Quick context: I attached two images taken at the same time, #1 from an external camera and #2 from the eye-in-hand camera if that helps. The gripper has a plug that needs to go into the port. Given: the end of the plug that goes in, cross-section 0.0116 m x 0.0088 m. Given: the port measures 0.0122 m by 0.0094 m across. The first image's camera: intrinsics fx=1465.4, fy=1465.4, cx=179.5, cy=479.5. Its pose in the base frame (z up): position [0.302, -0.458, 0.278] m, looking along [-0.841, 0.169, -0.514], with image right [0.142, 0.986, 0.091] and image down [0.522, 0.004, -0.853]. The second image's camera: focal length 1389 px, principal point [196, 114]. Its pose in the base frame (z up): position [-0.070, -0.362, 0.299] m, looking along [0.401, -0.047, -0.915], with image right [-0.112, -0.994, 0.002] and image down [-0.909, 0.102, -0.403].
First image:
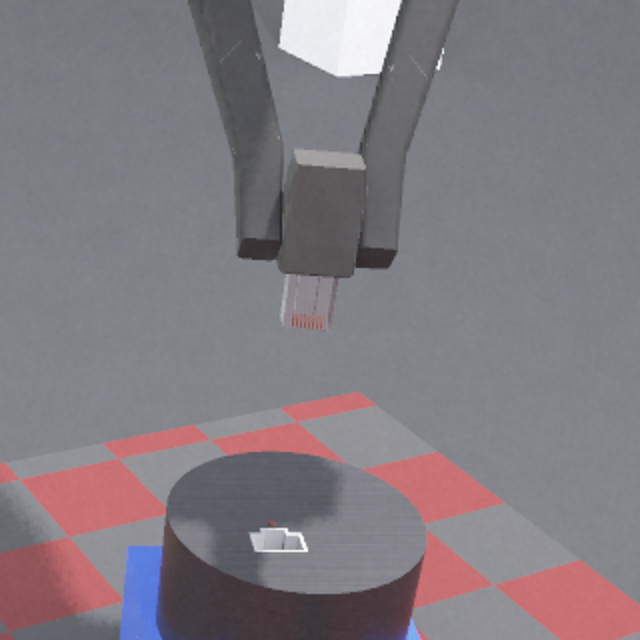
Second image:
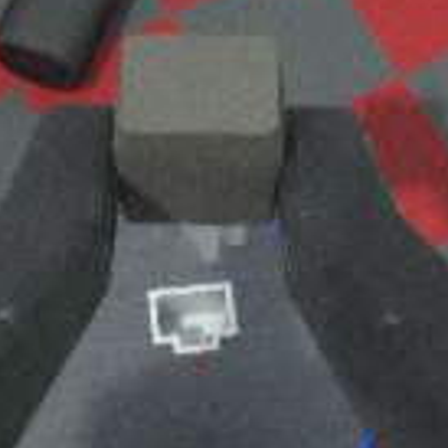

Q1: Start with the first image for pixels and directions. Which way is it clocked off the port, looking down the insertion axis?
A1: Clockwise
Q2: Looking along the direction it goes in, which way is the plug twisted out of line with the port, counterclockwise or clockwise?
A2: It's twisted 7° clockwise out of line.
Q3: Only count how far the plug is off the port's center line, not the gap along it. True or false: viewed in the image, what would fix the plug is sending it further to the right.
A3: True
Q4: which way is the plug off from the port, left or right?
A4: left
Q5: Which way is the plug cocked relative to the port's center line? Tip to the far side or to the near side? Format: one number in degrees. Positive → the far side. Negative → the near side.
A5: 0
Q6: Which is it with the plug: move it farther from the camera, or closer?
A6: Move it closer to the camera, 4.6 mm.
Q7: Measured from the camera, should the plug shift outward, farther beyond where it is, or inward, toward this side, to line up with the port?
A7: Inward
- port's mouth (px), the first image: [278, 542]
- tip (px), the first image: [305, 324]
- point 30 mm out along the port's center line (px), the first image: [293, 442]
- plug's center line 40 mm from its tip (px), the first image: [328, 164]
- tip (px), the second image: [198, 220]
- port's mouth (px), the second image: [192, 312]
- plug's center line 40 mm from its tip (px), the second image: [199, 88]
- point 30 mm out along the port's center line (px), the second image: [192, 257]
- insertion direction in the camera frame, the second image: [0.00, 0.40, 0.91]
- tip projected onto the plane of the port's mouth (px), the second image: [197, 340]
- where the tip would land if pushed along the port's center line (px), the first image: [274, 532]
